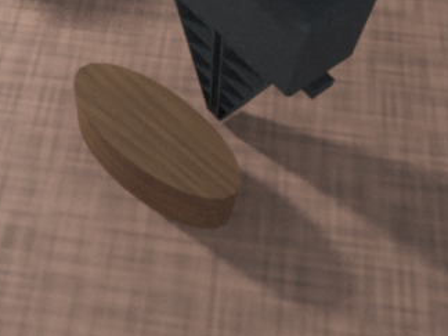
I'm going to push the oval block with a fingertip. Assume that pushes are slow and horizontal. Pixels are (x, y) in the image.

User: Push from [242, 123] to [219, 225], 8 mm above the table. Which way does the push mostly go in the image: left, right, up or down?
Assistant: down

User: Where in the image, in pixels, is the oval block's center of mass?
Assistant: [152, 144]

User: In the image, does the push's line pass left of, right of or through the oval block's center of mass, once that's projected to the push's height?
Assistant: Right of it

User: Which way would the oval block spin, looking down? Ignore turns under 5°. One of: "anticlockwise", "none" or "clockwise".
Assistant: clockwise
